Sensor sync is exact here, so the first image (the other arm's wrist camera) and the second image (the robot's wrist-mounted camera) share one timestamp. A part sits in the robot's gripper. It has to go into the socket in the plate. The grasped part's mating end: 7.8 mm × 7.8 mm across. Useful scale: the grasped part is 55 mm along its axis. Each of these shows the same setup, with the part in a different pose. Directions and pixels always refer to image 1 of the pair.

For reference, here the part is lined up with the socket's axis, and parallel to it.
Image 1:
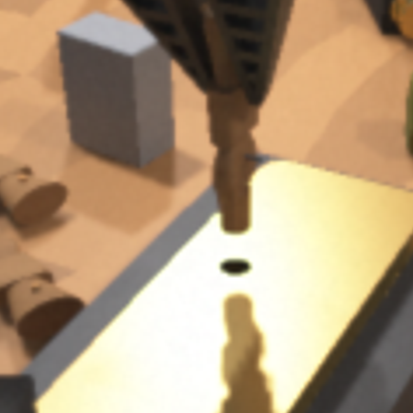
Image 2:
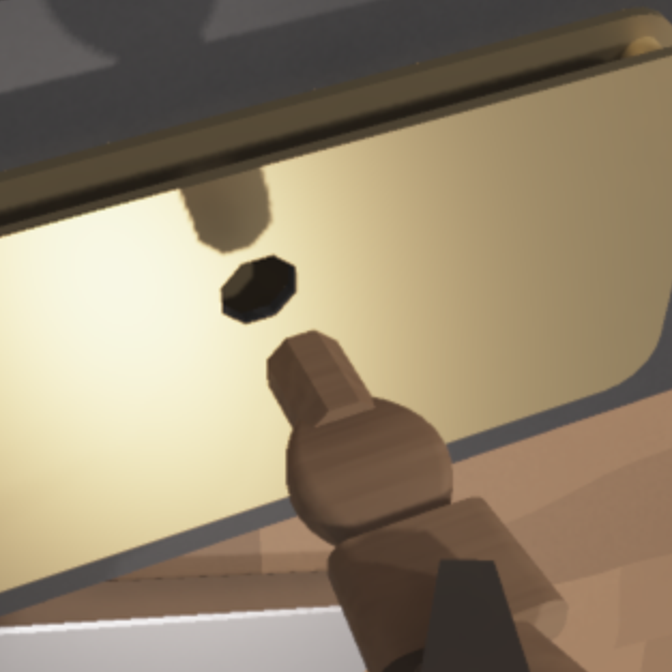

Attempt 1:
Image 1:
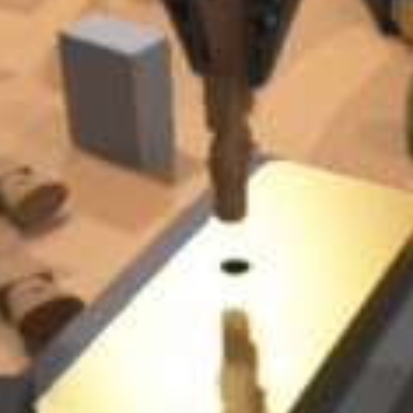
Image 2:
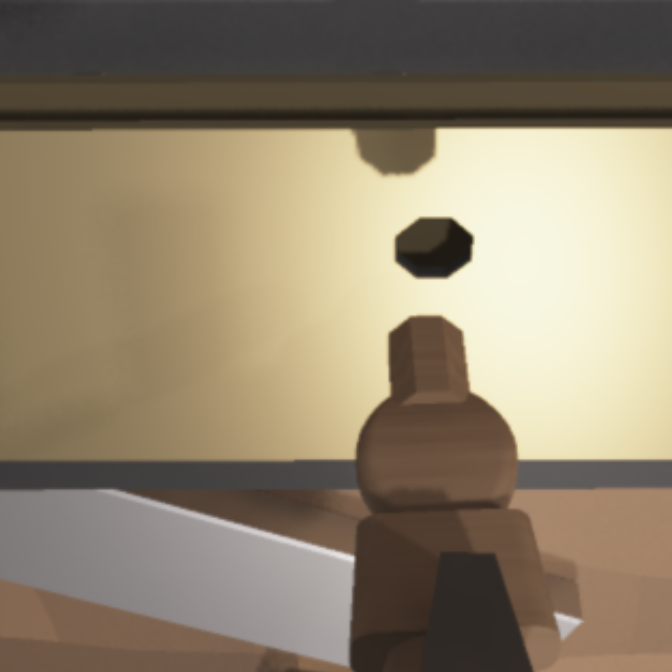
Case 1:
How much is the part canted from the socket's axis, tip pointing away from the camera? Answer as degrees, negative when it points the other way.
-2
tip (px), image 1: (230, 217)
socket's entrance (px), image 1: (235, 266)
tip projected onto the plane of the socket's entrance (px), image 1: (230, 269)

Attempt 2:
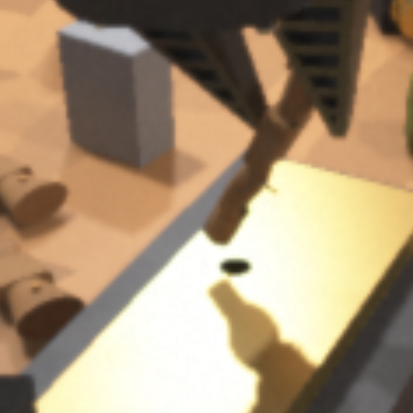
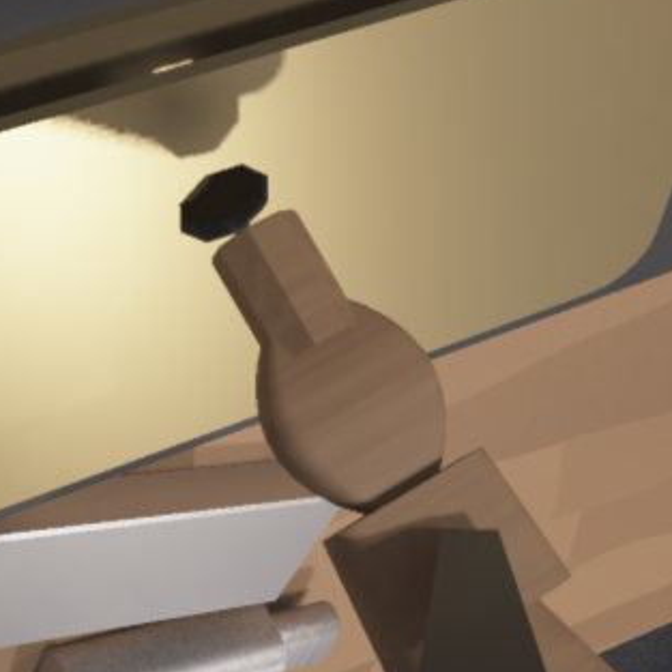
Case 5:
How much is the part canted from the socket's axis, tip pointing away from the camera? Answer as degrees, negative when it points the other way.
4
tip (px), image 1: (216, 236)
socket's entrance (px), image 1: (235, 266)
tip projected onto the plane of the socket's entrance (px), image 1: (216, 263)
